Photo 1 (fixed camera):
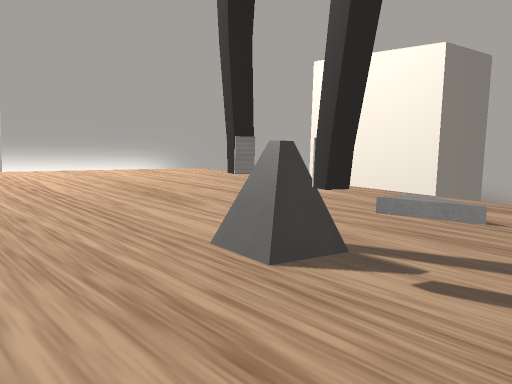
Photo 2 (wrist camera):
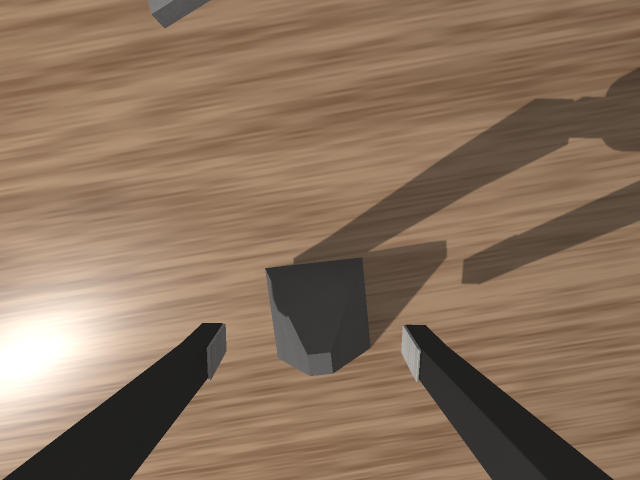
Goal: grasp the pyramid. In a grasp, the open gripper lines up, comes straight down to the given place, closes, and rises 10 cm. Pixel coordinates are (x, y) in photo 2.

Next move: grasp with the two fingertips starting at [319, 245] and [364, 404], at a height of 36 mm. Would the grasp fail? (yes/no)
no
